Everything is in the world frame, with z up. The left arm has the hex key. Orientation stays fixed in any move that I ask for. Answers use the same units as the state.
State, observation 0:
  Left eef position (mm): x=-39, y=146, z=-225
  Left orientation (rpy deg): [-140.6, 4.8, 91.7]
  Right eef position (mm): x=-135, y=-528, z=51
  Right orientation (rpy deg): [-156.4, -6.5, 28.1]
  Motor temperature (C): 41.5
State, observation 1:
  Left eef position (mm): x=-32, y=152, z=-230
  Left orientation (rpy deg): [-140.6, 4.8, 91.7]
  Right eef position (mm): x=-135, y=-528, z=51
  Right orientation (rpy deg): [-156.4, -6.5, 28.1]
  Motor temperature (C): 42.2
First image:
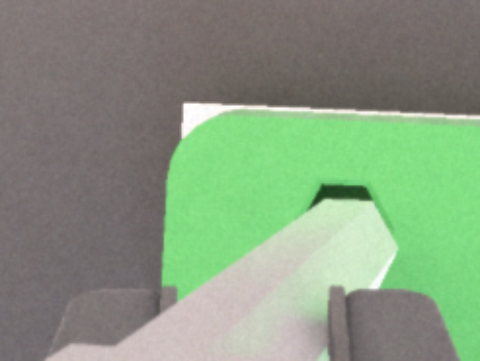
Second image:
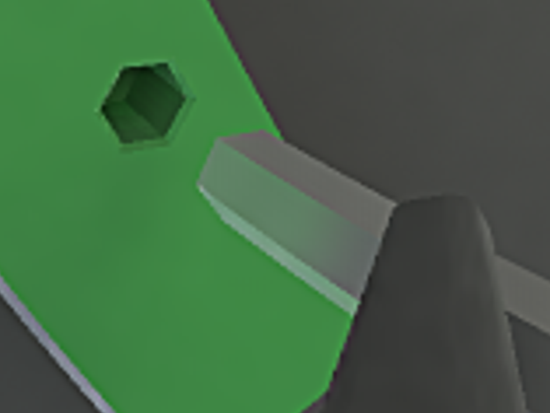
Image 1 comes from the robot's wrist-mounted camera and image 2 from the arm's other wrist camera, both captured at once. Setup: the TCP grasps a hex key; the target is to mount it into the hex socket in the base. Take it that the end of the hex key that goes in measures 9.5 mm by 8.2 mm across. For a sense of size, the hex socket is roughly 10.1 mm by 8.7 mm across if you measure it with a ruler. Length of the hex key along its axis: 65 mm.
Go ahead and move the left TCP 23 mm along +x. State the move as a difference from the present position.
x=23, y=0, z=0
